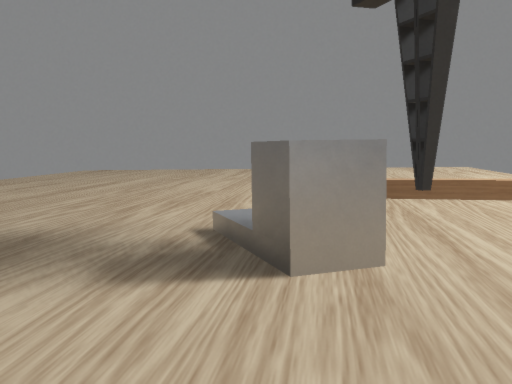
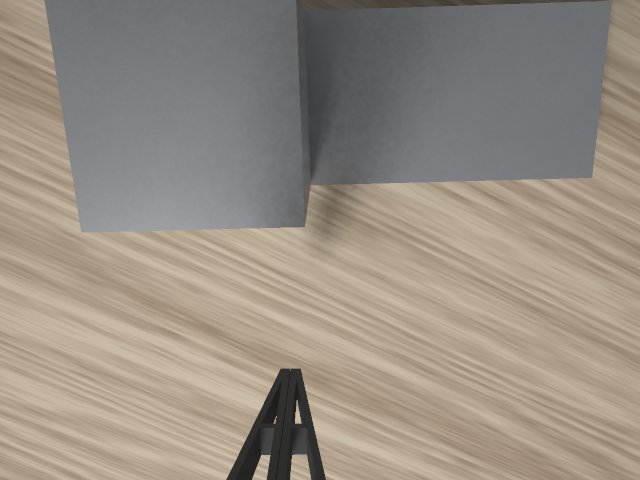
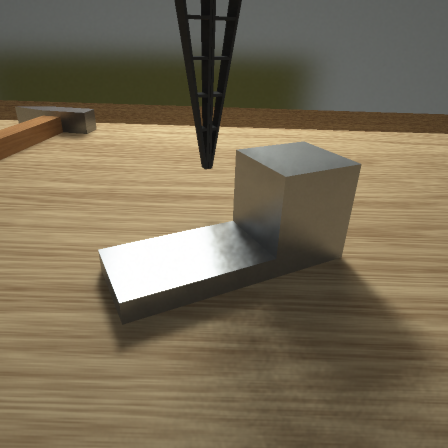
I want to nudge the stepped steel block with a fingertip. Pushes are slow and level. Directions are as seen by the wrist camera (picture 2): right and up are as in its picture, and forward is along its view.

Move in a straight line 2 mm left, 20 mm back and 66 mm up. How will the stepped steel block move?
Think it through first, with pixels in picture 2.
The push goes from (290, 377) to (278, 100).
In picture 2, it goes mostly up.
The center of mass is at (279, 104).
The push's line passes through the center of mass.
Pushing up, through the center of mass, slides it with almost no turn.
Answer: It slides along with almost no turn.

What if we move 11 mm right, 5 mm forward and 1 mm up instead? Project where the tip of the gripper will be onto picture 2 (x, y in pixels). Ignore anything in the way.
(332, 369)
